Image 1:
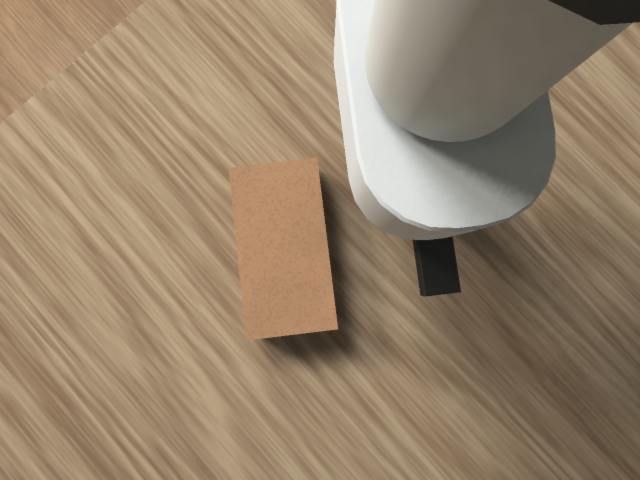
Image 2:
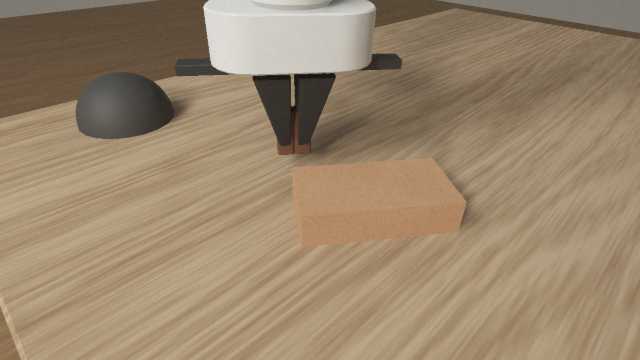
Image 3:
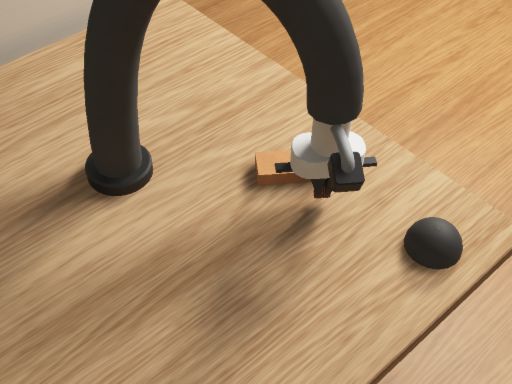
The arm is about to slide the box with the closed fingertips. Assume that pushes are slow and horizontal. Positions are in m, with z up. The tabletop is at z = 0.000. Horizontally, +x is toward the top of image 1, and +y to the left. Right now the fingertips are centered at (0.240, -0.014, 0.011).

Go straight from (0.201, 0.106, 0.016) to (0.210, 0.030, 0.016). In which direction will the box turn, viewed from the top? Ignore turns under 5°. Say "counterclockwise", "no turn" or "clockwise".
clockwise
